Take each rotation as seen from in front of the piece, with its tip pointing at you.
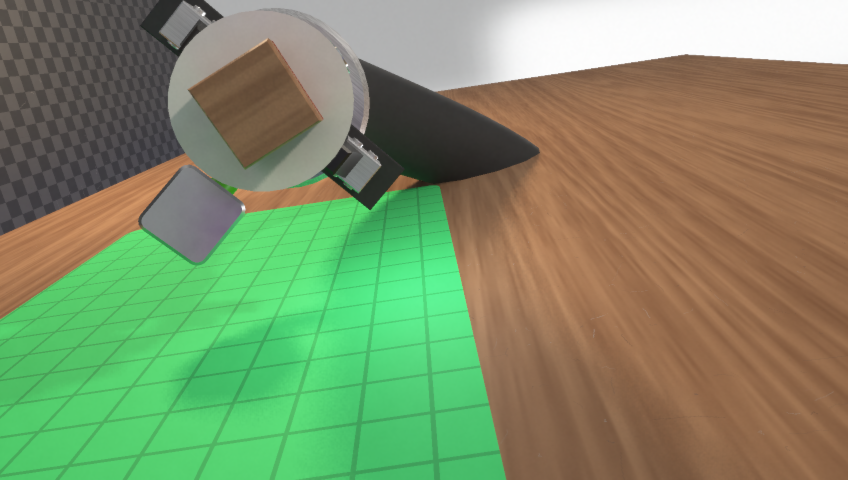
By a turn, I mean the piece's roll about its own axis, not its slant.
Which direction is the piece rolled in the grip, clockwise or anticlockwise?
Clockwise
